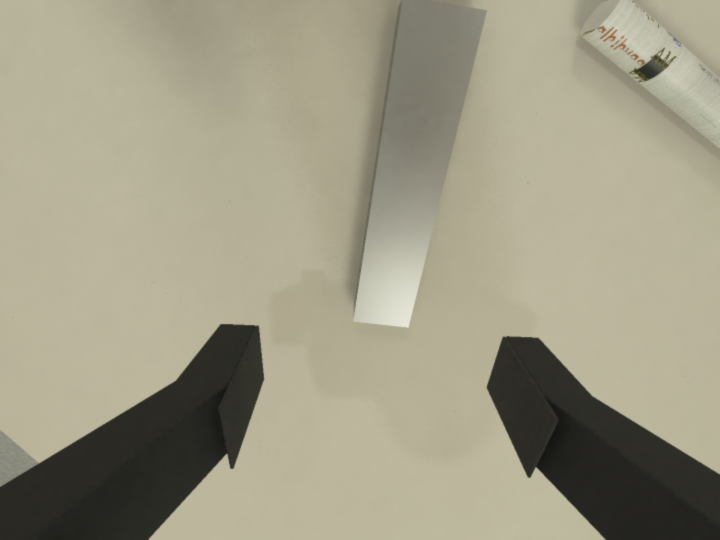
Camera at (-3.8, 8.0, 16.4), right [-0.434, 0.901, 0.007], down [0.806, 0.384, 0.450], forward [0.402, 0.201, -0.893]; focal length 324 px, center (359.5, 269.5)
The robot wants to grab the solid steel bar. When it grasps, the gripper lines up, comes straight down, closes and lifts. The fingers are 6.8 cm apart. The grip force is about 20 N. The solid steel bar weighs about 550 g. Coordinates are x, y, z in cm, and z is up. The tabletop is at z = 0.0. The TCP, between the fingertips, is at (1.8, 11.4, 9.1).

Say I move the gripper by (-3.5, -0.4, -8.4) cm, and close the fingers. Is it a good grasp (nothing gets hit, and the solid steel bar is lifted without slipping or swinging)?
Yes.
